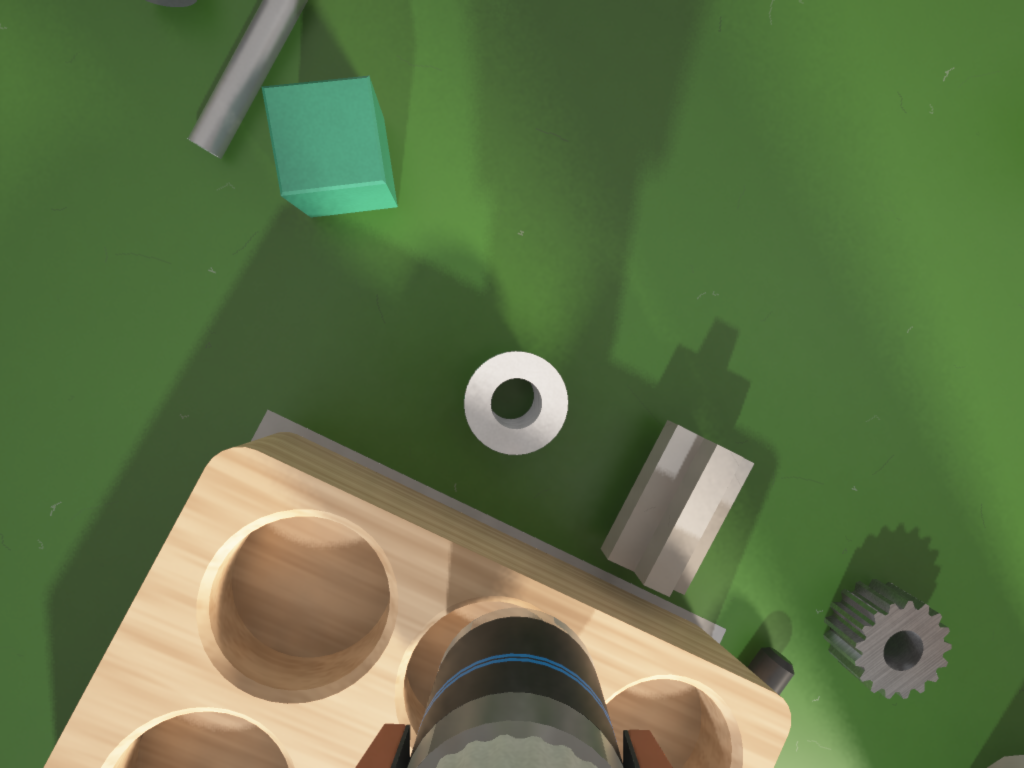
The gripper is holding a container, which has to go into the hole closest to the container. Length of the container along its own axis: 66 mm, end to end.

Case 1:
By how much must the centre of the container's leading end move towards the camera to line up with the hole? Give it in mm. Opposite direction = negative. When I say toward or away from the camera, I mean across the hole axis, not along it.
-2
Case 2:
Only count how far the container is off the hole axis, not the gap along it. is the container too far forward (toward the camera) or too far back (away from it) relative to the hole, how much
too far forward, 2 mm
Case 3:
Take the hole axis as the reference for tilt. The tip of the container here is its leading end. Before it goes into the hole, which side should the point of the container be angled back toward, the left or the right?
It should be angled back toward the left.
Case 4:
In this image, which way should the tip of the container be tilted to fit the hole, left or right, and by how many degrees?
Left, 9 degrees
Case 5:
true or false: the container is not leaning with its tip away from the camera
false
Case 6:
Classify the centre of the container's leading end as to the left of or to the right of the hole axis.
right
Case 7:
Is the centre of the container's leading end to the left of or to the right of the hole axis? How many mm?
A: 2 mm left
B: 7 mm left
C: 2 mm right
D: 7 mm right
D
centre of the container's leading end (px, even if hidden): (517, 685)
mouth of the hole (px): (488, 688)
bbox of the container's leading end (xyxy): [446, 613, 588, 758]
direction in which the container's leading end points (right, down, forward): [0.02, 0.05, 1.00]
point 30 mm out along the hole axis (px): (506, 767)
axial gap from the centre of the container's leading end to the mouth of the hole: 8 mm
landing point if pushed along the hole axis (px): (511, 669)
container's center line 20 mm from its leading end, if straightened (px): (533, 736)
